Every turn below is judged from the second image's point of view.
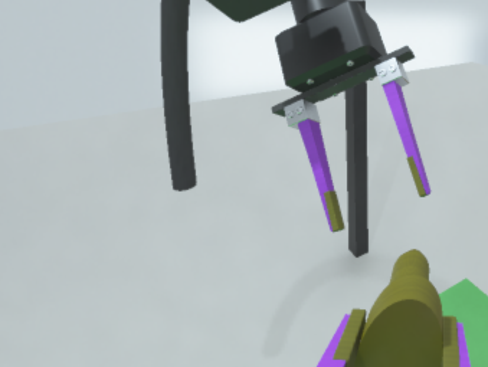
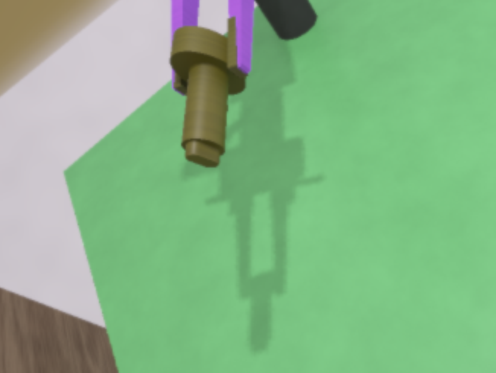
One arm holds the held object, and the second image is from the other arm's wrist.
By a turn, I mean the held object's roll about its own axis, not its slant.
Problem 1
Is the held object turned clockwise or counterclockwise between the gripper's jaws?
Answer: Counterclockwise
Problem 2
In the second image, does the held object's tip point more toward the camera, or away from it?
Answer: Toward
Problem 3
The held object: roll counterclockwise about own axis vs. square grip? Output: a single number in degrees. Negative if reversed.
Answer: 14
